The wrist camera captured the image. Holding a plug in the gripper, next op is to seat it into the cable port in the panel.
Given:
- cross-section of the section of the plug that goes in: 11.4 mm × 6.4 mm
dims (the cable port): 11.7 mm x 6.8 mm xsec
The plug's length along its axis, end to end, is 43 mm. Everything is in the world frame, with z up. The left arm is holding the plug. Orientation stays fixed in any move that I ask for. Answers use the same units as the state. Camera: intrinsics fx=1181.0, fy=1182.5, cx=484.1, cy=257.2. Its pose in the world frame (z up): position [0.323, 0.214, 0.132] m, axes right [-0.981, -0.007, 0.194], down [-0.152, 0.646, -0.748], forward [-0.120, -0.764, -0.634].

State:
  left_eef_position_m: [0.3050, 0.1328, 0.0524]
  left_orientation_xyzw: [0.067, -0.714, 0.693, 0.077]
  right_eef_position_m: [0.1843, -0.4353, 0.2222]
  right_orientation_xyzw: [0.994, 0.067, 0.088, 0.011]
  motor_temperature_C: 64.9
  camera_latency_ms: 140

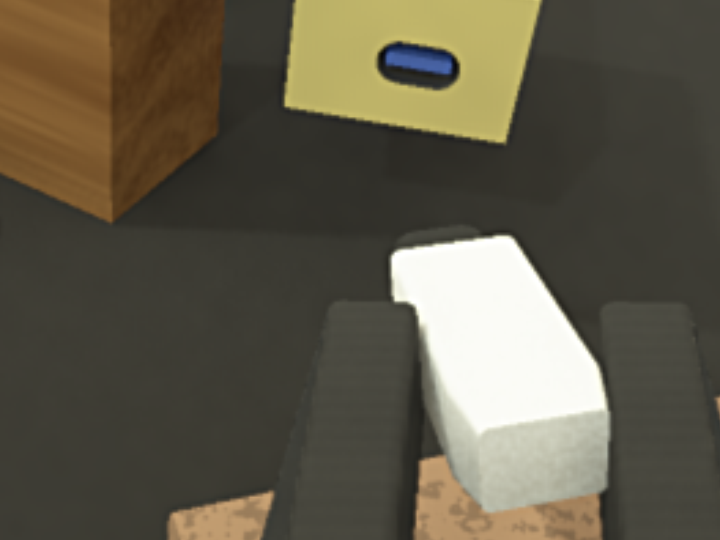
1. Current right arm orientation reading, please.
[0.994, 0.067, 0.088, 0.011]

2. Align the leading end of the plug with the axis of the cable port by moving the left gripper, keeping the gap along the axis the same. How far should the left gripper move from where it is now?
[0.0045, 0.0000, 0.0019]

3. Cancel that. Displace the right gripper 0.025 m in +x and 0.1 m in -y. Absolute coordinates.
[0.2093, -0.5353, 0.2222]
